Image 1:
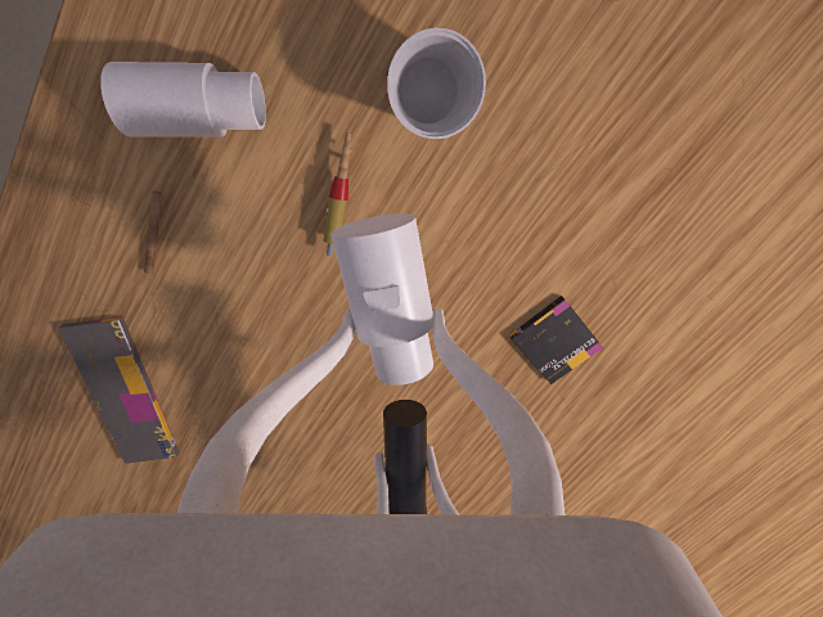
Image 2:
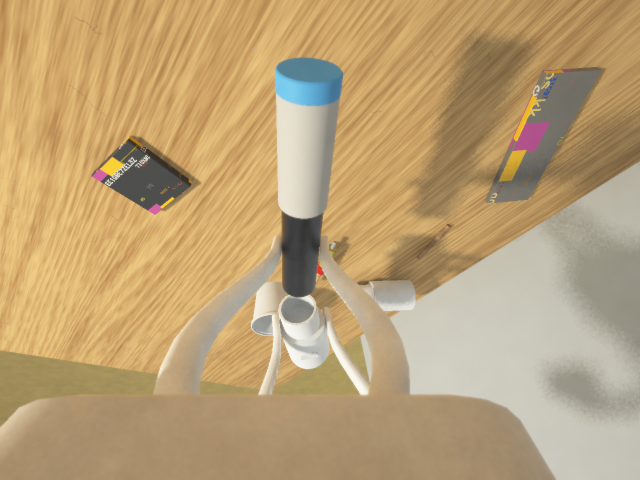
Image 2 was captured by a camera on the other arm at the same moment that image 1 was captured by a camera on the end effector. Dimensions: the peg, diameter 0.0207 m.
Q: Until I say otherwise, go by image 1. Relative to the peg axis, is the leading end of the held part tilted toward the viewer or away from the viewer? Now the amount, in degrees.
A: toward, 1°
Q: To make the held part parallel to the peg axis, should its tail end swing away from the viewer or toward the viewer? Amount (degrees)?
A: toward, 1°
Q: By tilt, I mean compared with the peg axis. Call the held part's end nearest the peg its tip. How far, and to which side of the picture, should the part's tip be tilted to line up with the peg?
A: 10° to the left
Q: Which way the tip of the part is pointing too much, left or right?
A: It points too much to the right.
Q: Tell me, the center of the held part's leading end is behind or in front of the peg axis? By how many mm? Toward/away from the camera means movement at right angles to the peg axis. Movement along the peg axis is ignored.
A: in front, 2 mm
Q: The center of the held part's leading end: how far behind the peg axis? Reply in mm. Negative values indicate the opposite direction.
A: -2
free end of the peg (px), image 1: [404, 412]
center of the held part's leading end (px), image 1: [404, 368]
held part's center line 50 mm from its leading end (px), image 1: [381, 262]
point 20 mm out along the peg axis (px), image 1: [404, 376]
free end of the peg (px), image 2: [298, 283]
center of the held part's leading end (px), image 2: [297, 308]
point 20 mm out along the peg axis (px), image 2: [298, 301]
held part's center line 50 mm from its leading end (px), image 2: [306, 340]
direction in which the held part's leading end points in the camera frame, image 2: [-0.10, -0.66, -0.75]
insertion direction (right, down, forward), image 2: [0.07, -0.69, -0.72]
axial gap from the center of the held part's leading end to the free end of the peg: 25 mm
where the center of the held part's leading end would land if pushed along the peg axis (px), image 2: [298, 285]
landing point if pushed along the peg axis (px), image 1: [405, 414]
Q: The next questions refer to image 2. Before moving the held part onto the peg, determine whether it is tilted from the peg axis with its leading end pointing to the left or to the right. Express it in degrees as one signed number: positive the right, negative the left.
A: -10
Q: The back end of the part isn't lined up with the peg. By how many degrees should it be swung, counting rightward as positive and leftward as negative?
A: -10°
